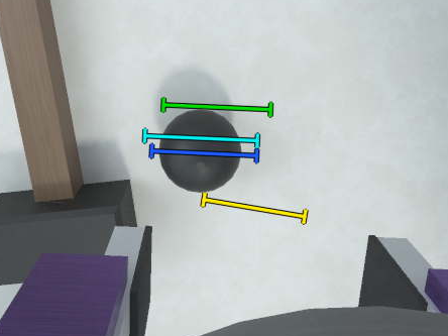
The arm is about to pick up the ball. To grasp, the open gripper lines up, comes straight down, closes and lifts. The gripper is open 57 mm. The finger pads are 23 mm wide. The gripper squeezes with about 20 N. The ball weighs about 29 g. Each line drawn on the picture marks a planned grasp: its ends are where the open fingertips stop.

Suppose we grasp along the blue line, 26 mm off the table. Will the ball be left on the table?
No.
